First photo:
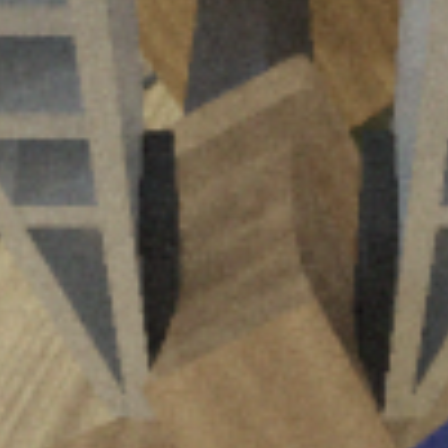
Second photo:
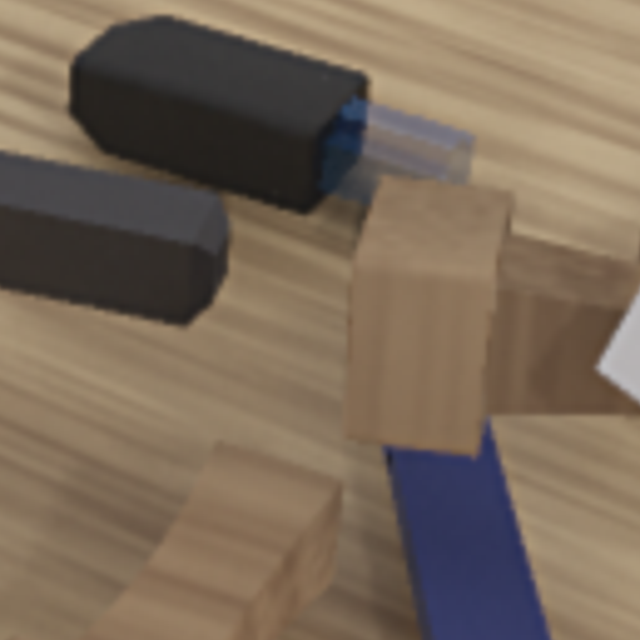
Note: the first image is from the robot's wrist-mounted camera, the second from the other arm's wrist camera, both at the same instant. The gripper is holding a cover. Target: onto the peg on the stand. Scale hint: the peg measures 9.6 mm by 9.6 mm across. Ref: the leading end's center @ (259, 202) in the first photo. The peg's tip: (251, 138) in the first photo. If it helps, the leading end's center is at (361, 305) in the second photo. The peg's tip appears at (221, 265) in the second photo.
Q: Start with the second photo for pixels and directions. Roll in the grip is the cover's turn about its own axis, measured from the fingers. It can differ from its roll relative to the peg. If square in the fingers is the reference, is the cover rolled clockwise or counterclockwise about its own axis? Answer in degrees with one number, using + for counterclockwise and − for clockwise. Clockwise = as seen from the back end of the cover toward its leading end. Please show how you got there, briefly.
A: Across its leading end, its midline runs from (355, 394) to (367, 213)
Square in the fingers, that would run from (348, 407) to (373, 203)
So it's rolled about 28° counterclockwise
So: +28

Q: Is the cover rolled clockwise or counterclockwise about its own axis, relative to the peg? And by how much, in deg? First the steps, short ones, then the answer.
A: Across its leading end, its midline runs from (355, 394) to (367, 213)
Matched to the peg, that would run from (356, 390) to (366, 217)
So it's rolled about 5° clockwise
So: clockwise, 5°

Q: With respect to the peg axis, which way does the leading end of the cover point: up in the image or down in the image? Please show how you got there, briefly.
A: Leading end at (361, 305)
20 mm back along its center line: (569, 331)
If it were straight, that would be at (566, 348)
The difference has a component of 17.3 px up in the image
At about 10.63 px/mm, that's 17.3 / 10.63 = 1.6 mm
Its back end leans asin(1.6 / 20) = 5° that way, so its leading end points down in the image
So: down

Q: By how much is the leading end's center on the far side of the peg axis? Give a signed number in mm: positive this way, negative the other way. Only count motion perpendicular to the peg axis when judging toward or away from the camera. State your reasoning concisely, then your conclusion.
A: The second photo: leading end at (361, 305), peg at (221, 265)
The first photo: leading end at (259, 202), peg at (251, 138)
Let g be the gap along the axis, d the offset away from the second photo's camera, and s the offset downward in the second photo
s ≈ 1.1 mm
In the second photo it looks 13.9 mm out along the axis: 0.98 g + 0.18 d = 13.9
In the first photo it looks 0.9 mm across the axis (right is positive): 1.0 d + 0.02 s = 0.9
Solving: g = 14.0 mm, d = 0.9 mm
So: +0.9

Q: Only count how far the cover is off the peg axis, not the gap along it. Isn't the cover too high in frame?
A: No

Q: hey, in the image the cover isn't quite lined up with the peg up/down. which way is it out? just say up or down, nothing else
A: down

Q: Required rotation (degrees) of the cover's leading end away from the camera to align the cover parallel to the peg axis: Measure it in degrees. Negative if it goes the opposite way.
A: +1
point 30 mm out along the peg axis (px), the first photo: (248, 259)
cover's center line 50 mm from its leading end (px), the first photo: (276, 418)
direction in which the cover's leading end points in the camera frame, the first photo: [-0.03, -0.49, 0.87]
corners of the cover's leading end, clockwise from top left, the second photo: (382, 170), (369, 348), (339, 444), (352, 258)
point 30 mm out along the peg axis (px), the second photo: (527, 328)
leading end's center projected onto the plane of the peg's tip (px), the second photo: (221, 276)
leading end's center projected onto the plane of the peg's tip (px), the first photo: (260, 149)
